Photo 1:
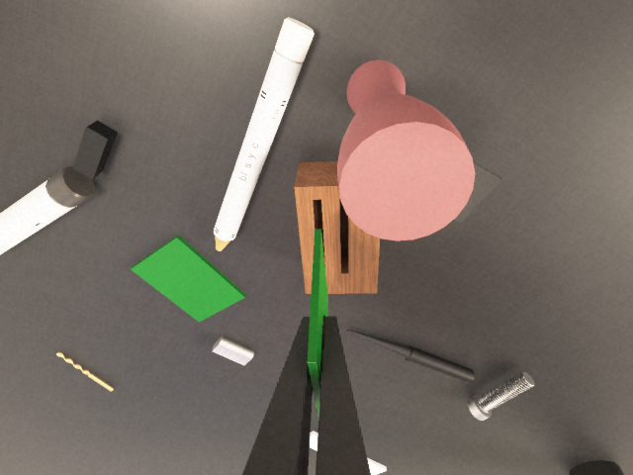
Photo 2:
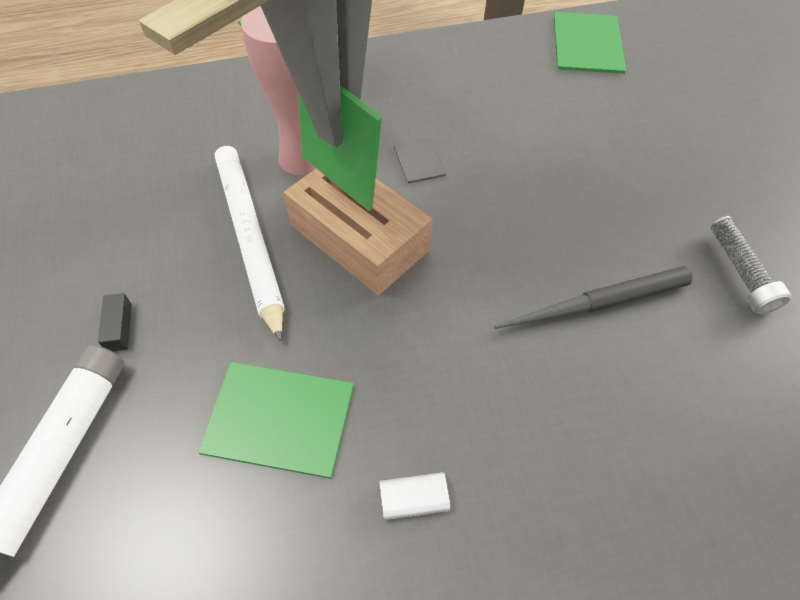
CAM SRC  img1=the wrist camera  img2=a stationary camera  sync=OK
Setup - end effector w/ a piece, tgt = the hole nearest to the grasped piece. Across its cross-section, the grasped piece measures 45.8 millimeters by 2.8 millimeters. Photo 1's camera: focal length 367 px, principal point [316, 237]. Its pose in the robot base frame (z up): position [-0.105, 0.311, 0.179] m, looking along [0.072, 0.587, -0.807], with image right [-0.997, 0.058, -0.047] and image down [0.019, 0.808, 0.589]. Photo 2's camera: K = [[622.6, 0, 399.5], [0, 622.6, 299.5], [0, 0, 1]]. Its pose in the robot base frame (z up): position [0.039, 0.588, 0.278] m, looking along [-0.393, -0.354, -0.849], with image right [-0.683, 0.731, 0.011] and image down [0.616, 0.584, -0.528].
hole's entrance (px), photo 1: [319, 239]
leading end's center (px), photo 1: [322, 265]
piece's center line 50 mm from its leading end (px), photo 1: [319, 365]
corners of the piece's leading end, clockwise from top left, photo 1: [314, 229], [321, 228], [328, 296], [322, 296]
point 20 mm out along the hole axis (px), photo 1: [317, 264]
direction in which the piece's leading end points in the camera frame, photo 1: [0.03, -0.68, 0.74]
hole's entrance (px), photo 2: [337, 212]
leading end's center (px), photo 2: [336, 182]
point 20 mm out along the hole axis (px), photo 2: [334, 185]
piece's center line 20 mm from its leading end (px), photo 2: [337, 155]
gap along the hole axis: 20.9 mm
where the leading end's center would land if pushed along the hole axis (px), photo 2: [339, 210]
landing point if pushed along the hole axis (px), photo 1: [323, 239]
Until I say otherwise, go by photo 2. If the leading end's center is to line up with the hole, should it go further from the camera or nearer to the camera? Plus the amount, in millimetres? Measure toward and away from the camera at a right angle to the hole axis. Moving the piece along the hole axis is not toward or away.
nearer, 1.4 mm
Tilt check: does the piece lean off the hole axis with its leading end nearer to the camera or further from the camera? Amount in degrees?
further, 5°
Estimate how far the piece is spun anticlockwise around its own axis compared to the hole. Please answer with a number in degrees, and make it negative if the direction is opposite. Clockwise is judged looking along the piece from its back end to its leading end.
1
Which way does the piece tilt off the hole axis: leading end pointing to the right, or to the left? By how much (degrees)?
left, 4°
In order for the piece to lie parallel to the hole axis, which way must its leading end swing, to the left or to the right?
right
